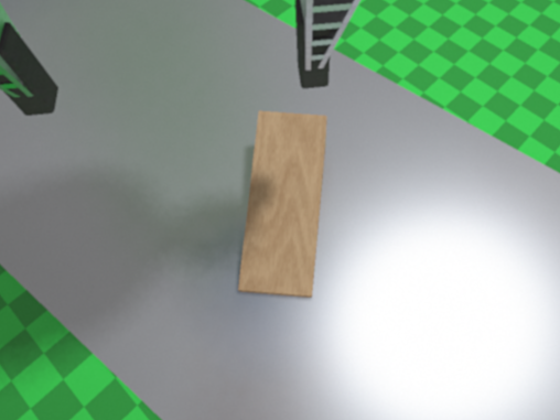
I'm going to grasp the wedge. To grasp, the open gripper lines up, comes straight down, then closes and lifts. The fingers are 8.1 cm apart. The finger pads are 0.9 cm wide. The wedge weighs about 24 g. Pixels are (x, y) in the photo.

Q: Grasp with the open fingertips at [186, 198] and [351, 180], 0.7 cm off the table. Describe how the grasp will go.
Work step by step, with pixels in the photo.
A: Way in: clear.
The fingers overlap it by 1.3 cm from their tips.
Width at the pads: 3.4 cm
Once gripped, the pads press on it about 10° from head-on.
Weight: about 24 g
Center of mass: [287, 184], 0.1 cm horizontally from the middle of where it's gripped
The pads can hold that.
Answer: It's held firmly, and lifts cleanly.
